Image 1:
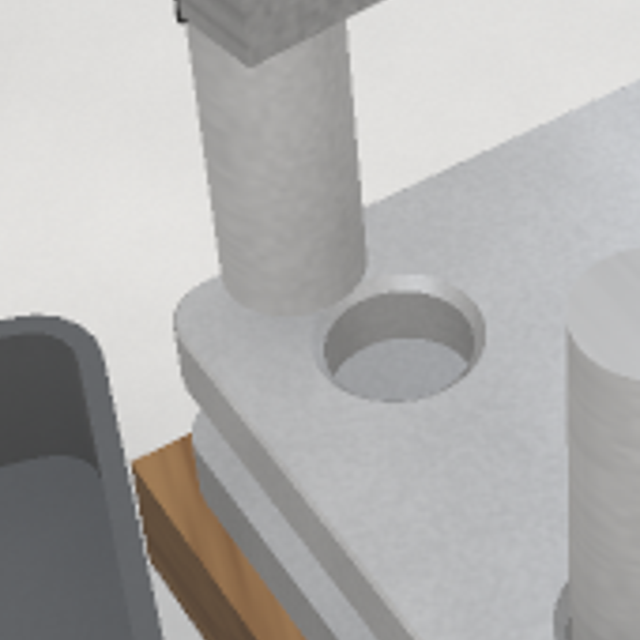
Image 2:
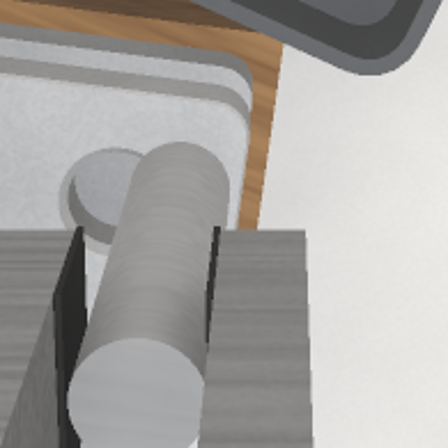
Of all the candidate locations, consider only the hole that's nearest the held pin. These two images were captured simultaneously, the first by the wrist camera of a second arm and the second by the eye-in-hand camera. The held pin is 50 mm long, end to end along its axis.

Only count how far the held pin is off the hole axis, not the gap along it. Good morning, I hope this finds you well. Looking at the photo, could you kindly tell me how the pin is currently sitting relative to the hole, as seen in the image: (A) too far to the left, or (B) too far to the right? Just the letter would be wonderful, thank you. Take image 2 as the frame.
B
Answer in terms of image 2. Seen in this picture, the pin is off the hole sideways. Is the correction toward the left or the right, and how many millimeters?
Toward the left, 7.8 mm
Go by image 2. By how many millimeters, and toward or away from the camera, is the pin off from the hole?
6.4 mm toward the camera.
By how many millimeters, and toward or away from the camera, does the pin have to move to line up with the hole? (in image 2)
6.4 mm away from the camera.
